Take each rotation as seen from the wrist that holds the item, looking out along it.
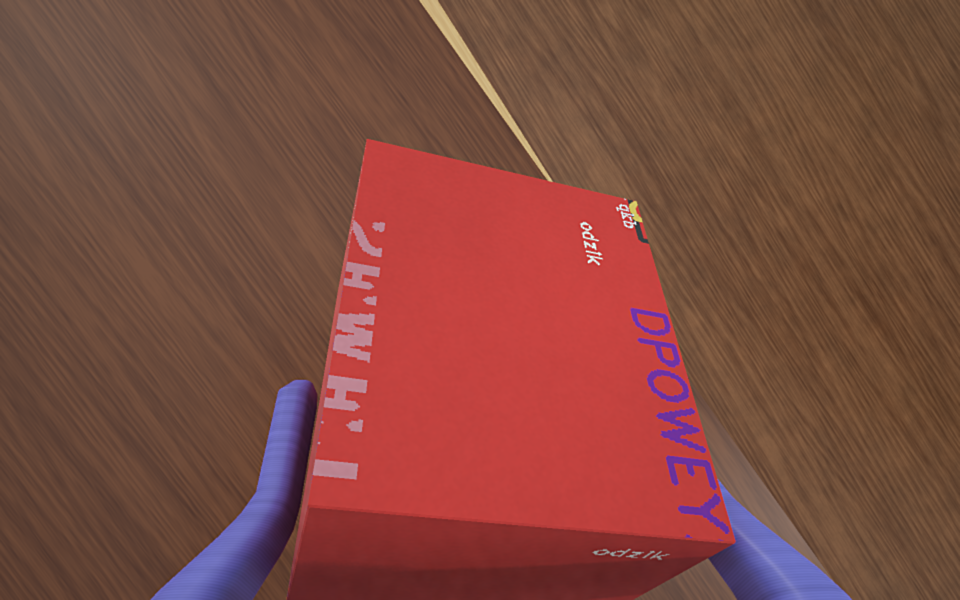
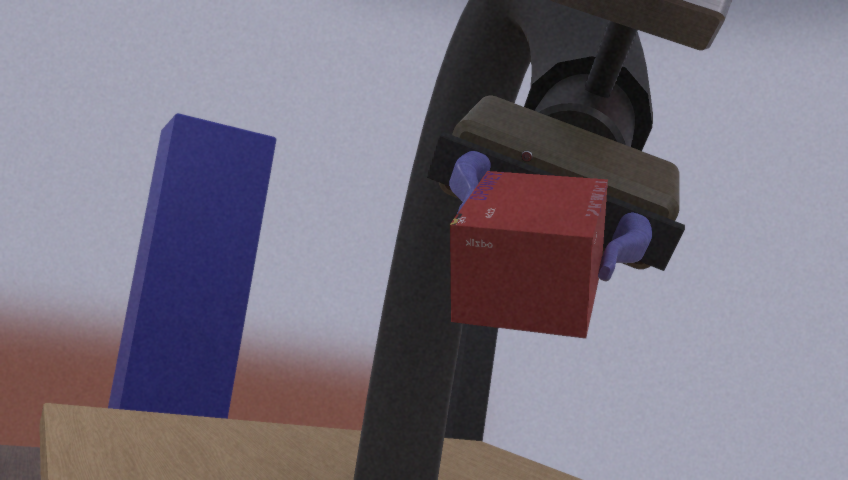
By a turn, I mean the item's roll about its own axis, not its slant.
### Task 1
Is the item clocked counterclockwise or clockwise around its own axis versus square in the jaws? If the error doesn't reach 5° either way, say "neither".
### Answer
clockwise

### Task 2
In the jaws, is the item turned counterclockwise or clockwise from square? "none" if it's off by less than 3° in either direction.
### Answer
clockwise
